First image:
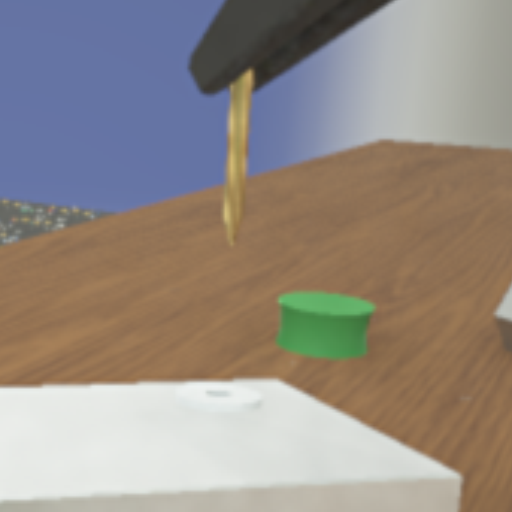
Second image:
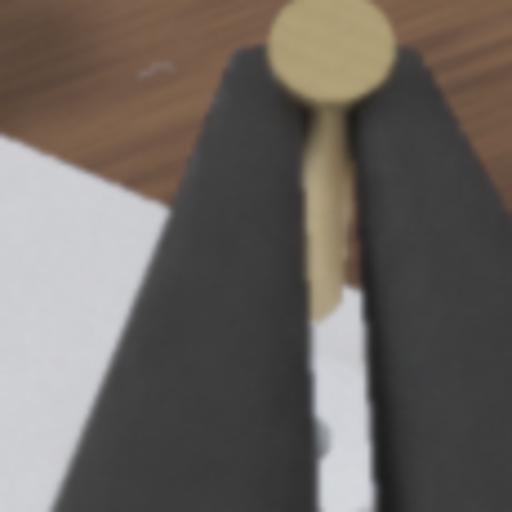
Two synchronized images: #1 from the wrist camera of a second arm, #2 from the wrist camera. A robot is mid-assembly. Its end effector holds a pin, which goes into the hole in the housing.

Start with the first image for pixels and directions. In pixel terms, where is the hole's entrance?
(218, 393)

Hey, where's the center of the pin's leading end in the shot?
(231, 245)

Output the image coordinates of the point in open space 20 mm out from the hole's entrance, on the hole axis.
(227, 250)

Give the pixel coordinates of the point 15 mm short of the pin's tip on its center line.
(238, 132)

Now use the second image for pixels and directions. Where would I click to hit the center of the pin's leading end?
(318, 321)

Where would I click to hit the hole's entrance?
(304, 439)

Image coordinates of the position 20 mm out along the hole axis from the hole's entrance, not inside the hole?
(309, 322)

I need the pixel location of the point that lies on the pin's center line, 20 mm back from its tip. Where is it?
(325, 176)

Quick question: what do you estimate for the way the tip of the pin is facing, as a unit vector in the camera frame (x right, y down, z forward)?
[0.00, 0.52, 0.86]

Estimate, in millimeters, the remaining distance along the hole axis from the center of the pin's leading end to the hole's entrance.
21 mm

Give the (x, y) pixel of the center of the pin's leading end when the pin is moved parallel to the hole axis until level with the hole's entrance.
(312, 442)

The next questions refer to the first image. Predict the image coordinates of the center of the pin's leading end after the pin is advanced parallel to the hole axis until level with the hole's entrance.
(222, 393)
